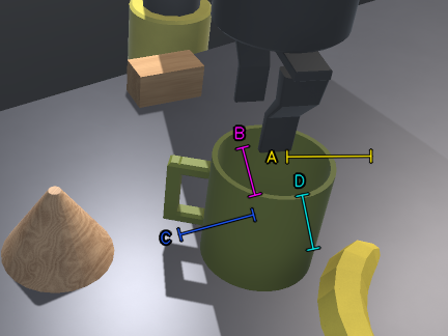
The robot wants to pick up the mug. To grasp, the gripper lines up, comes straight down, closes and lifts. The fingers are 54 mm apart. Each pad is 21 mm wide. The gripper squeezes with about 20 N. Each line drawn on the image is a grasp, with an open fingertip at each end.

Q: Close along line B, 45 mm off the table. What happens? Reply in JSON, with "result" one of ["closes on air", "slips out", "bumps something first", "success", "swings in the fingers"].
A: {"result": "success"}
